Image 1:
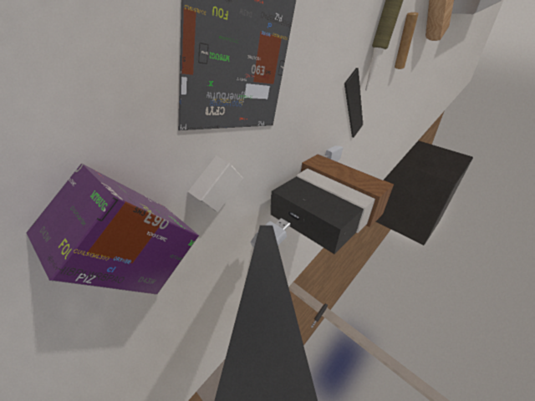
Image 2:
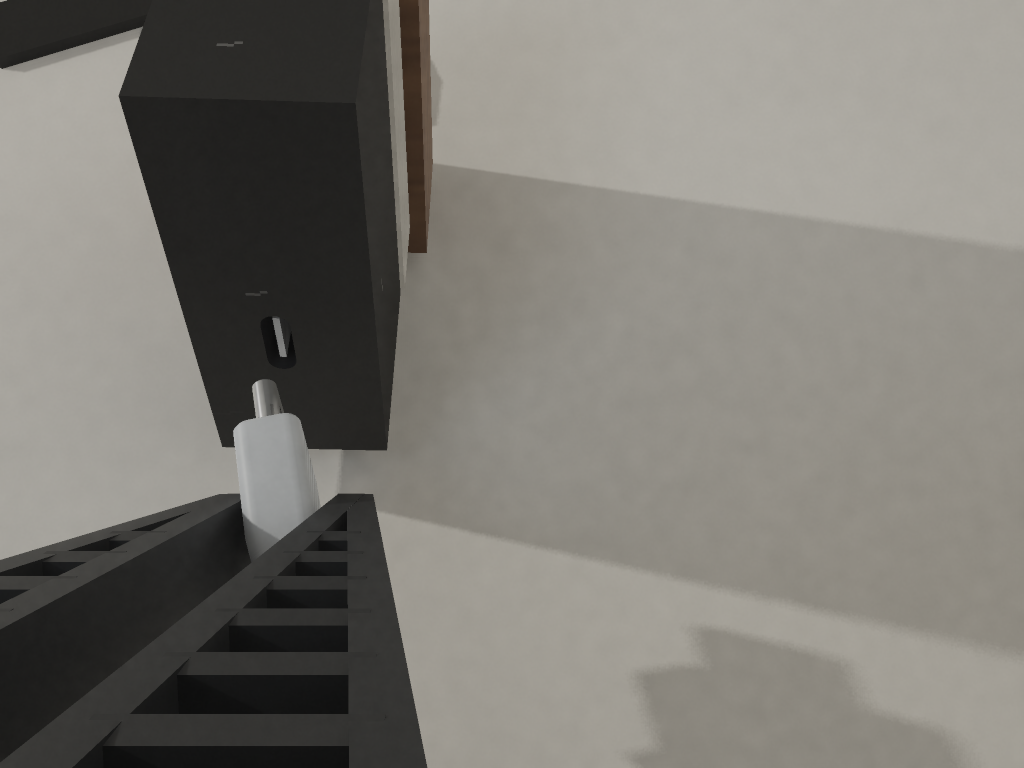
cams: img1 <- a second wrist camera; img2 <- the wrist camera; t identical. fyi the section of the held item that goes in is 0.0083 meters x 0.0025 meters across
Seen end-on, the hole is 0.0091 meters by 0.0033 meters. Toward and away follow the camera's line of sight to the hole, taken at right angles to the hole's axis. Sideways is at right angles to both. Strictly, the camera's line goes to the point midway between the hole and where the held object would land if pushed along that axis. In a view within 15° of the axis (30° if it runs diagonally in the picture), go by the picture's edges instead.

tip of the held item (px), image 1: (285, 221)
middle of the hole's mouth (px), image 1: (293, 216)
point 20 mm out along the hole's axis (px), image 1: (273, 230)
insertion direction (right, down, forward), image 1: [0.69, -0.42, 0.58]
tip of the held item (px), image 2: (268, 401)
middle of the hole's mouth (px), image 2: (278, 343)
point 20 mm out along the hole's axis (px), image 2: (252, 495)
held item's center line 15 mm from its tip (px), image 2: (285, 520)
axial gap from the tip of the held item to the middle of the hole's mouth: 8.1 mm
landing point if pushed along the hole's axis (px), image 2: (278, 343)
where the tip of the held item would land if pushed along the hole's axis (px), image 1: (293, 216)
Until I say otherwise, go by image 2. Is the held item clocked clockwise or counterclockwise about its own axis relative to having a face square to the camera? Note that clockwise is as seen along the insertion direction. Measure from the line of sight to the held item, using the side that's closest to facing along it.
counterclockwise
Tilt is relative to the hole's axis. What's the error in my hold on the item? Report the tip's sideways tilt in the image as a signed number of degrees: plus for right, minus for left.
-13.6°
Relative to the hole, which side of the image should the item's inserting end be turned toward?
Right
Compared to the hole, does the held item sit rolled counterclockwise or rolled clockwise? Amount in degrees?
counterclockwise, 2.2°
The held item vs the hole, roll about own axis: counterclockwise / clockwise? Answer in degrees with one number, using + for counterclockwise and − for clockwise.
2.2
